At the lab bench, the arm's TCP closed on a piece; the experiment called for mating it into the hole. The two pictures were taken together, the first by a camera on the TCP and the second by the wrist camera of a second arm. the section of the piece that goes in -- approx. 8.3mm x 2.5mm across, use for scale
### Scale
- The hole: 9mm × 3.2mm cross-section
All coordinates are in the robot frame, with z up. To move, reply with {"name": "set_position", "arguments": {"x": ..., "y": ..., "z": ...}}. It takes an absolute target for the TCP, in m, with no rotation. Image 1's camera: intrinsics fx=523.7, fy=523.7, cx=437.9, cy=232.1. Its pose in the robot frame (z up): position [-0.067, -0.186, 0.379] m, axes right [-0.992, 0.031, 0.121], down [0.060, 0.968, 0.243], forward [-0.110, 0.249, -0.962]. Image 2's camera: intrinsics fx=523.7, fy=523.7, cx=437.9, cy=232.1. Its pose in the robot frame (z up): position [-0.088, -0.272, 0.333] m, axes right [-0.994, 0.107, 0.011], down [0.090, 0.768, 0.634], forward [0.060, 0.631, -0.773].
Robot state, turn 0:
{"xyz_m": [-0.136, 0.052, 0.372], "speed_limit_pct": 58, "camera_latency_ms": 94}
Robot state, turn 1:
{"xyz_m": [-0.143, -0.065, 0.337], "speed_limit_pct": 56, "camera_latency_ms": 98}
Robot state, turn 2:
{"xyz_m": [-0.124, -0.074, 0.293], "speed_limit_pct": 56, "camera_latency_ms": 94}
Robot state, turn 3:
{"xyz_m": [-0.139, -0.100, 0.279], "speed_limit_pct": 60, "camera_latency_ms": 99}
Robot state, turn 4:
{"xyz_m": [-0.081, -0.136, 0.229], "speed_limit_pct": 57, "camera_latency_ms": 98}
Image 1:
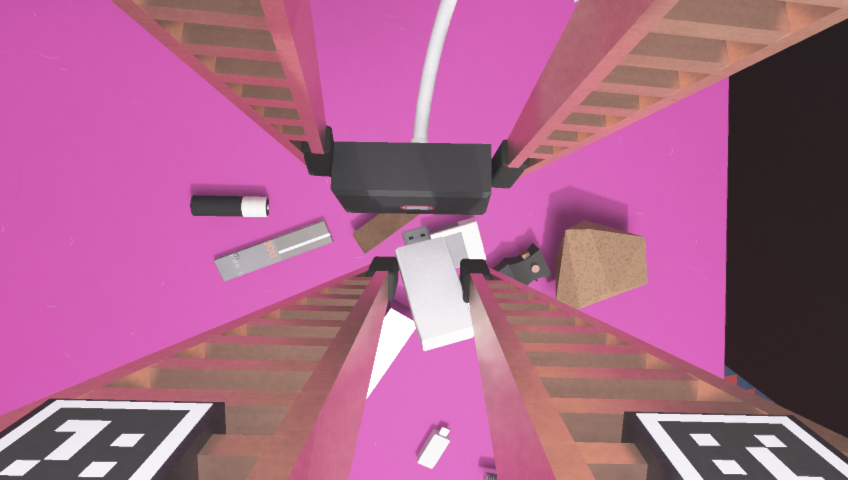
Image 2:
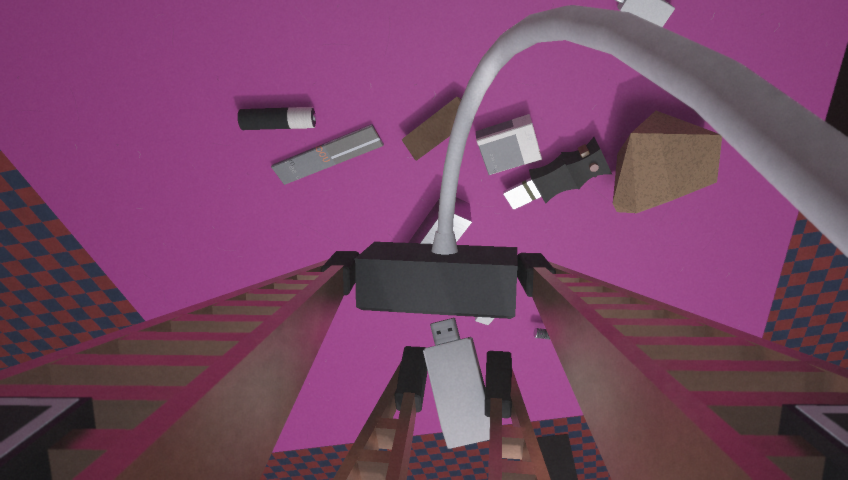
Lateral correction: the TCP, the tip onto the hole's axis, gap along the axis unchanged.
{"name": "set_position", "arguments": {"x": -0.082, "y": -0.137, "z": 0.230}}
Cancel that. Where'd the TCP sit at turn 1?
[-0.143, -0.065, 0.337]
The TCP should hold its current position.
{"name": "set_position", "arguments": {"x": -0.081, "y": -0.136, "z": 0.229}}
